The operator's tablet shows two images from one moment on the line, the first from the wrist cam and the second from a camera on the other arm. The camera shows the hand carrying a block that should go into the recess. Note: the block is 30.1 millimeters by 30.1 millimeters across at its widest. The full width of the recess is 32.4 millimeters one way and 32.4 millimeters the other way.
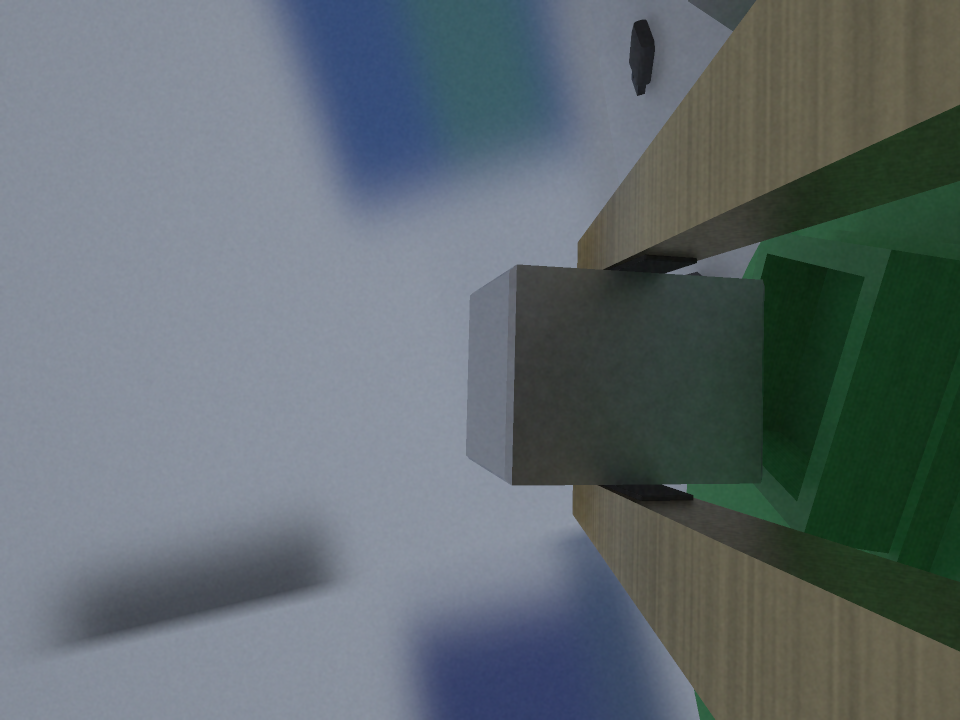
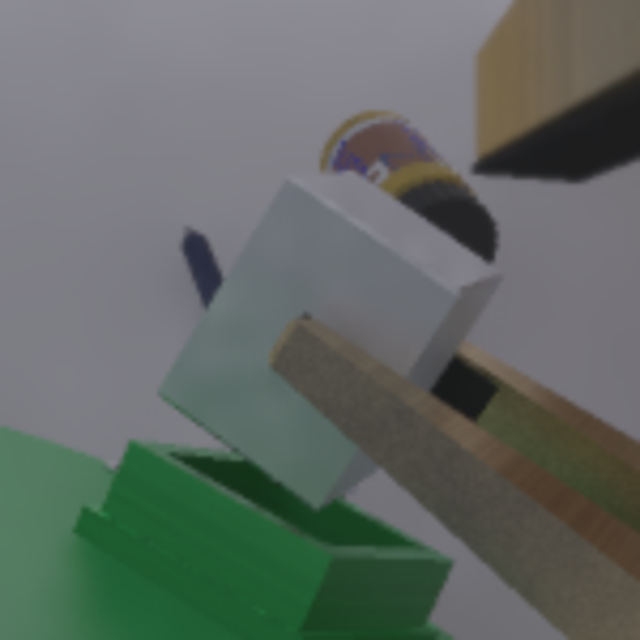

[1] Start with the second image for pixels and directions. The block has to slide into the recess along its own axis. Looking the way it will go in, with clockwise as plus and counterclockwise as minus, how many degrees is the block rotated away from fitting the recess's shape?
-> -17.3°

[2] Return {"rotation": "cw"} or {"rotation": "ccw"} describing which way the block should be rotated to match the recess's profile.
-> {"rotation": "cw"}

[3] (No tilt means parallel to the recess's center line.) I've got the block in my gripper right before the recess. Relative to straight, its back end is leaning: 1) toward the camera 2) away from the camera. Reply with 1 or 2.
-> 1

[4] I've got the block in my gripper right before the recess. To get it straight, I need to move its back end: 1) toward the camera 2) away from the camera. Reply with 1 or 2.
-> 2

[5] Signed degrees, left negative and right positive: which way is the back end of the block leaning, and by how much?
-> +9.0°

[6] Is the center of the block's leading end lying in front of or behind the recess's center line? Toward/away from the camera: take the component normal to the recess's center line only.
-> In front
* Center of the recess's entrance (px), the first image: (780, 363)
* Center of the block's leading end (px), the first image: (711, 380)
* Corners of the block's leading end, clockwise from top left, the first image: (671, 306), (764, 286), (762, 476), (669, 455)
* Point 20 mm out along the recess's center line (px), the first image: (657, 344)
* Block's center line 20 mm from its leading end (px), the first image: (600, 377)
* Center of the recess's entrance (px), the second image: (296, 501)
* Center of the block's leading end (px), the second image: (268, 437)
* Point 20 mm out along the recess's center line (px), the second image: (347, 385)
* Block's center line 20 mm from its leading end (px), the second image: (335, 332)
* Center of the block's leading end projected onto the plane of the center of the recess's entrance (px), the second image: (248, 483)
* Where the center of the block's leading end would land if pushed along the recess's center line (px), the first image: (756, 388)
